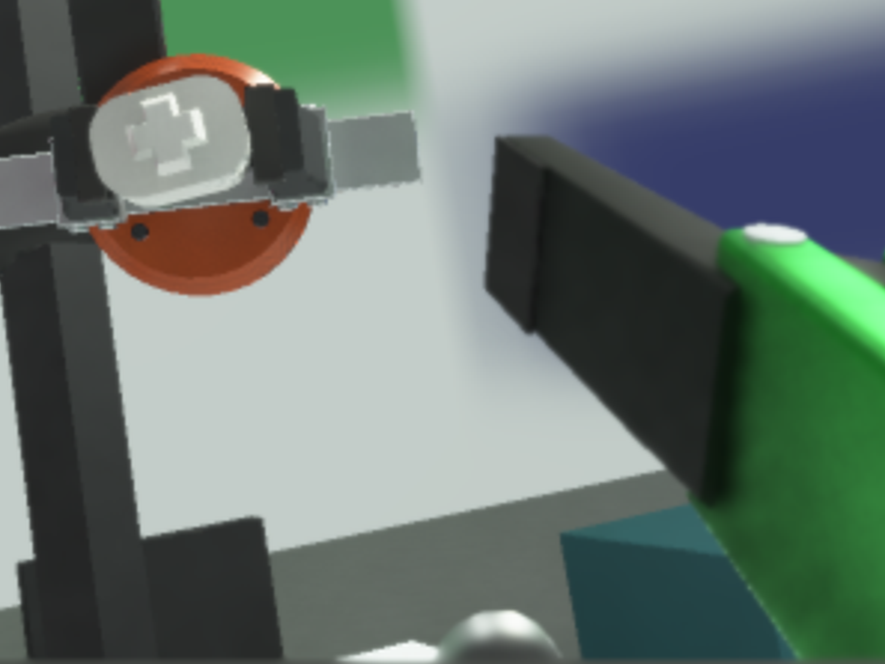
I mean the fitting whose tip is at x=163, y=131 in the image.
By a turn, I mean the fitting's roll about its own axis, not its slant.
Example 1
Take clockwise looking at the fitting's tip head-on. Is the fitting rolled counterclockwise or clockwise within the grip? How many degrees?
counterclockwise, 7°

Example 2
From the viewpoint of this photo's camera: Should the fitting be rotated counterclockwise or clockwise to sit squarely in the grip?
clockwise
